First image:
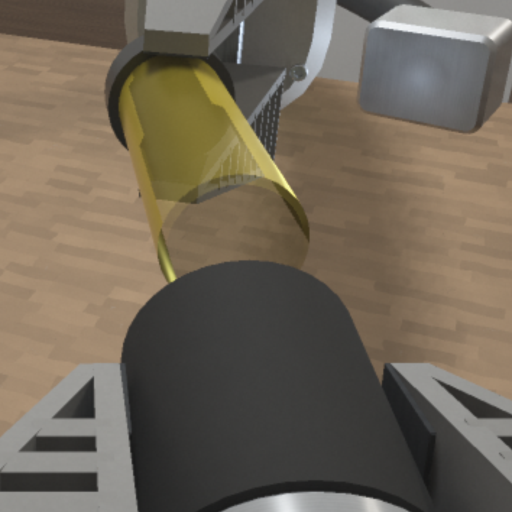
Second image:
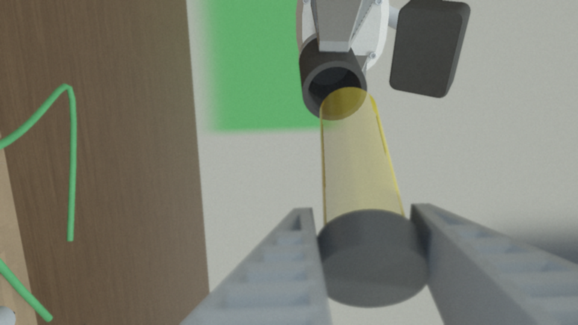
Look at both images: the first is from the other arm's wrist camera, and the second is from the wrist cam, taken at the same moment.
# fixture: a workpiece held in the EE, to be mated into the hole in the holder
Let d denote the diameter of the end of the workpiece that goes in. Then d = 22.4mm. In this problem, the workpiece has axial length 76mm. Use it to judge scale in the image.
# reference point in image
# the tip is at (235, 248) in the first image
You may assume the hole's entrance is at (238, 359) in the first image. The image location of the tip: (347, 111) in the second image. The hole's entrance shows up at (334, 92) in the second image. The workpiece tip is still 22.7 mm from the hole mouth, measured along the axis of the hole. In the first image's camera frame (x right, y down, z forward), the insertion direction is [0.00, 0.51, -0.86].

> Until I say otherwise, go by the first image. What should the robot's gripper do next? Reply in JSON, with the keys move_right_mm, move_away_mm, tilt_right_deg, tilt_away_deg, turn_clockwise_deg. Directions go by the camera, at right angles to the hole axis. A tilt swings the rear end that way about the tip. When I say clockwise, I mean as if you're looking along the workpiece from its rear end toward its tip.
{"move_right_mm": -3.3, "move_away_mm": 1.5, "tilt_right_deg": 4, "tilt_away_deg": -3, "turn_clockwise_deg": 0}
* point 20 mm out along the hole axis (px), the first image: (217, 272)
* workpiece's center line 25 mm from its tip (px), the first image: (205, 180)
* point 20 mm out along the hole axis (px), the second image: (340, 114)
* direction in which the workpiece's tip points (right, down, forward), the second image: [0.04, -0.64, 0.77]
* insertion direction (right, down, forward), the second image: [-0.02, -0.60, 0.80]
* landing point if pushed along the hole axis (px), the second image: (340, 86)
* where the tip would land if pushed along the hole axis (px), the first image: (262, 344)

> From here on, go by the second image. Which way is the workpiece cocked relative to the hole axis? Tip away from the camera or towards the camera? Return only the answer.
towards

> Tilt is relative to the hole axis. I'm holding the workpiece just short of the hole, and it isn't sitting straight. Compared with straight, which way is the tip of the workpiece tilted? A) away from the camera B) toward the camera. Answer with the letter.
B

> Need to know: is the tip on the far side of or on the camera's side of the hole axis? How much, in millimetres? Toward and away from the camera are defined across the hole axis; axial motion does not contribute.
1.9 mm to the camera's side
